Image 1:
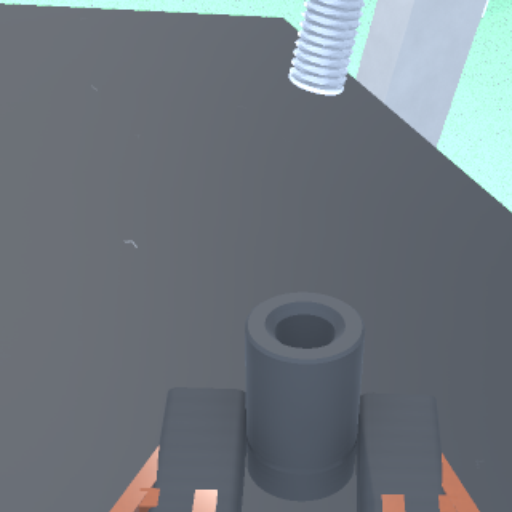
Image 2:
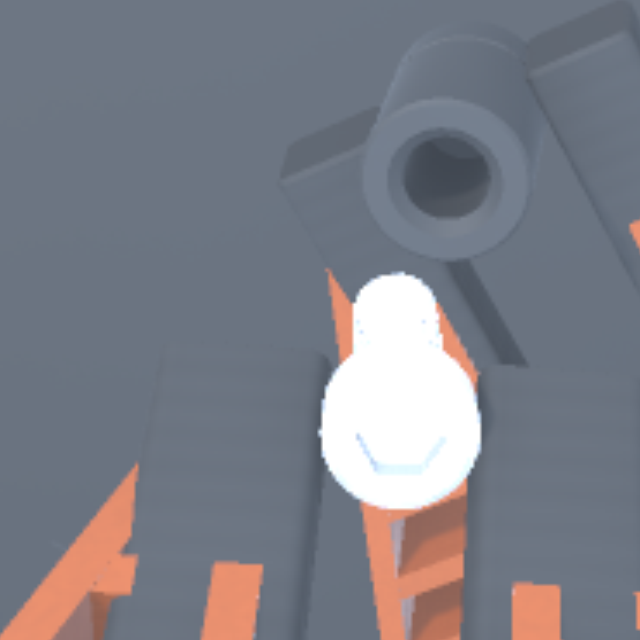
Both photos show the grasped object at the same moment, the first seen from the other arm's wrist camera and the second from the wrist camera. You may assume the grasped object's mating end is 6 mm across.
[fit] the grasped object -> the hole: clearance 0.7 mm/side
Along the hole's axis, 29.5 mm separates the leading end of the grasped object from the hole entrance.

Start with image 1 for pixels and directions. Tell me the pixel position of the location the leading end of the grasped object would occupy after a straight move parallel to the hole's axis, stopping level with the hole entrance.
[308, 318]
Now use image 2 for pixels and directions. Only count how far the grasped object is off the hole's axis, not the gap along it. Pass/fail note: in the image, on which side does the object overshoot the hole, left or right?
Left
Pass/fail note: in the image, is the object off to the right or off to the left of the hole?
Off to the left
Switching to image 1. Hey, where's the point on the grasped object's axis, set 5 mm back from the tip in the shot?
[327, 36]
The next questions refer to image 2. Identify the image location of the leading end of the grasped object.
[395, 313]
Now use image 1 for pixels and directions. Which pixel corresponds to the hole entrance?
[305, 324]
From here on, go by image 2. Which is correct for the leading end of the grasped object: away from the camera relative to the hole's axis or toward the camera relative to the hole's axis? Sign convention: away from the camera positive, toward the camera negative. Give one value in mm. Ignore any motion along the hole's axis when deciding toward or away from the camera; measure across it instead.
-1.1
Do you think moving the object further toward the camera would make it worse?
Yes
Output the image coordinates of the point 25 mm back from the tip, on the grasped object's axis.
[400, 422]
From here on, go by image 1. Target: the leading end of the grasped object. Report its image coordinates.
[315, 84]
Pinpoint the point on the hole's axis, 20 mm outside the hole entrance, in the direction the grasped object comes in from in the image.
[309, 173]
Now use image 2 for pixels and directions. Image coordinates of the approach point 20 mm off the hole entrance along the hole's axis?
[415, 277]
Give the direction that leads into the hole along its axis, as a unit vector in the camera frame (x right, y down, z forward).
[0.07, -0.42, 0.91]
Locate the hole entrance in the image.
[445, 183]
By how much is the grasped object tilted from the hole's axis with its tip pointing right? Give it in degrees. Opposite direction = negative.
-5.3
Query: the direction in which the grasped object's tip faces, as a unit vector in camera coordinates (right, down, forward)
[-0.08, -0.27, 0.96]
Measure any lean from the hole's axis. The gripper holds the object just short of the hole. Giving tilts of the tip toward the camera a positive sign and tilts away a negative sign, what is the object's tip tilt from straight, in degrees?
-11.2°
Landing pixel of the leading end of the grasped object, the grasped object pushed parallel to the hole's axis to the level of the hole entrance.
[441, 168]
